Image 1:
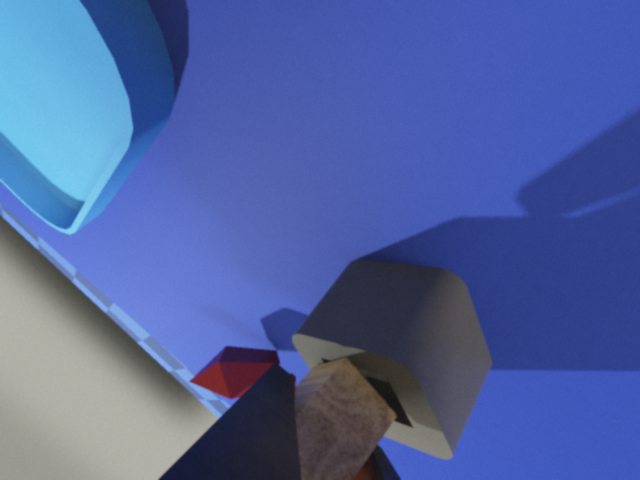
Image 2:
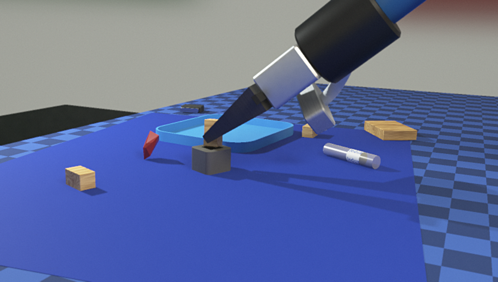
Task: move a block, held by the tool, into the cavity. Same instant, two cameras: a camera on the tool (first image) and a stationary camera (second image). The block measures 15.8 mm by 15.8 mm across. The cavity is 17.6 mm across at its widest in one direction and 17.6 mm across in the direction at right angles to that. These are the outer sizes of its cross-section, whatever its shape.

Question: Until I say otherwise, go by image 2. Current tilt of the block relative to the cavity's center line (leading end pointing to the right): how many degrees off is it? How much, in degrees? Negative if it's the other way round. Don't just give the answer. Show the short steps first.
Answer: Leading end at (212, 145)
20 mm back along its center line: (213, 127)
If it were straight, that would be at (213, 127)
The difference has a component of 0.6 px to the right
At about 0.93 px/mm, that's 0.6 / 0.93 = 0.6 mm
Its rear end leans asin(0.6 / 20) = 2° that way, so its leading end points to the left
Answer: -2

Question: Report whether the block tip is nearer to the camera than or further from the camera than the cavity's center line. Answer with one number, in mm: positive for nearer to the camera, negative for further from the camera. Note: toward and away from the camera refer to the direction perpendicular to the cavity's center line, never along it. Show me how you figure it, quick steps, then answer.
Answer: Image 2: leading end at (212, 145), cavity at (212, 147)
Image 1: leading end at (353, 388), cavity at (366, 392)
Let g be the gap along the axis, d the offset away from image 2's camera, and s the offset to the right in image 2
s ≈ 0.5 mm
In image 2 it looks 1.7 mm out along the axis: 0.97 g + 0.23 d = 1.7
In image 1 it looks -2.7 mm across the axis (right is positive): -1.0 d + 0.03 s = -2.7
Solving: g = 1.1 mm, d = 2.7 mm
Answer: -2.7

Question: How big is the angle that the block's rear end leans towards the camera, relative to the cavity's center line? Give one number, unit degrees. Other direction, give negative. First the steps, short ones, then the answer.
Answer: If it were straight, the block would be seen about 77° from end-on
It's seen about 83° from end-on
Its rear end leans 83 - 77 = 6° further from the camera, so its leading end points nearer to the camera
Answer: -6

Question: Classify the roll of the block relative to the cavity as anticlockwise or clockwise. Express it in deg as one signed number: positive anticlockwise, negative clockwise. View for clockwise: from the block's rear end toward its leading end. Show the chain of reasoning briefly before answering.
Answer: Across its leading end, its midline runs from (206, 145) to (219, 146)
Matched to the cavity, that would run from (208, 144) to (217, 146)
So it's rolled about 30° anticlockwise
Answer: 30

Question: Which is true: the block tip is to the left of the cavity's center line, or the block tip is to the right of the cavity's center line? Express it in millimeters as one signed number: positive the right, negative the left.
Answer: 0.5

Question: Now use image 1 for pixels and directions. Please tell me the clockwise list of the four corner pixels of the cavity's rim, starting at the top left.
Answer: (320, 357), (386, 376), (413, 428), (349, 404)

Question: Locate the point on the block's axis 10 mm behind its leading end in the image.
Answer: (325, 423)

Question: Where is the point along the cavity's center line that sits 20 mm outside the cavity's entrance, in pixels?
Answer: (315, 476)

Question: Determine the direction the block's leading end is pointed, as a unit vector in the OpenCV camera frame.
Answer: [0.63, -0.55, 0.55]

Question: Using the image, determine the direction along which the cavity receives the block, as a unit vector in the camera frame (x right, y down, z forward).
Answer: [0.54, -0.63, 0.55]

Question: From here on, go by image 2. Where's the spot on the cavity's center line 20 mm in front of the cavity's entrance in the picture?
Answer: (212, 129)

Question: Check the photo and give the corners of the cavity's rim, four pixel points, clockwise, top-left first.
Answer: (201, 146), (213, 144), (223, 147), (210, 150)

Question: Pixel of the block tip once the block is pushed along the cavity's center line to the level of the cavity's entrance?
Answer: (212, 146)

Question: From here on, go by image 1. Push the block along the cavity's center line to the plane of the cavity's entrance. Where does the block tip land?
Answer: (356, 384)

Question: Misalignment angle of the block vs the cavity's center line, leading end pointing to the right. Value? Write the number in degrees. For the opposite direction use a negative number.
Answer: 6

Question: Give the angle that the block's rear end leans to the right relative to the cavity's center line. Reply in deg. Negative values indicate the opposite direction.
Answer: -6
